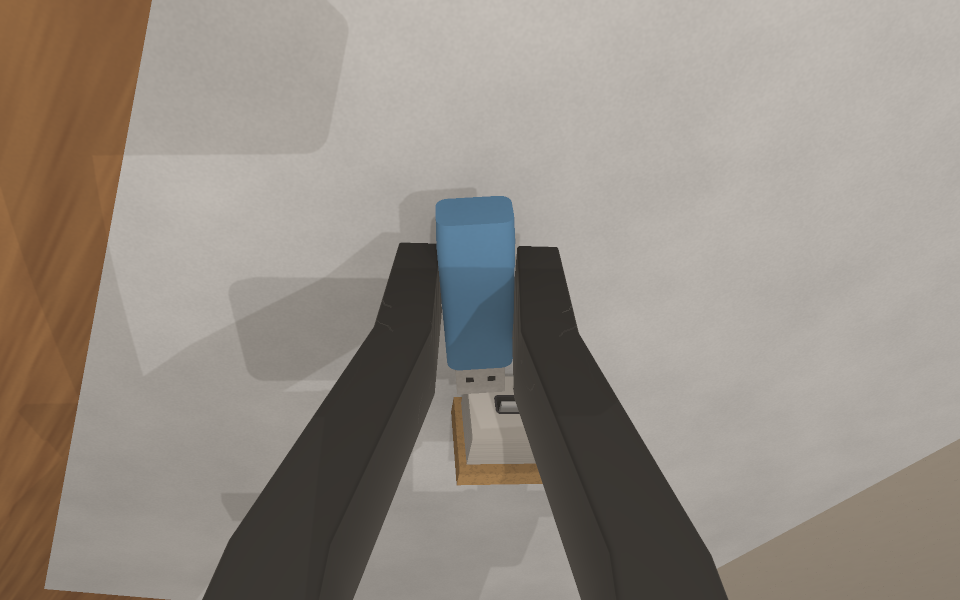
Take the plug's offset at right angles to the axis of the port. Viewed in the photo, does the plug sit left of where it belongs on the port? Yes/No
Yes

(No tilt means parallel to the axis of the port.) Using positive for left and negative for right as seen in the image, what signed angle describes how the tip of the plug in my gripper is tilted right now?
-9°

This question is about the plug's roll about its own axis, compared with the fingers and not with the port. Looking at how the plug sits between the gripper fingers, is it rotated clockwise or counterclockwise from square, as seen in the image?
Counterclockwise

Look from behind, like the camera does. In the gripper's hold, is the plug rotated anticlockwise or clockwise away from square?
It's rotated anticlockwise by 5 degrees.

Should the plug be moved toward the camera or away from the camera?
away from the camera
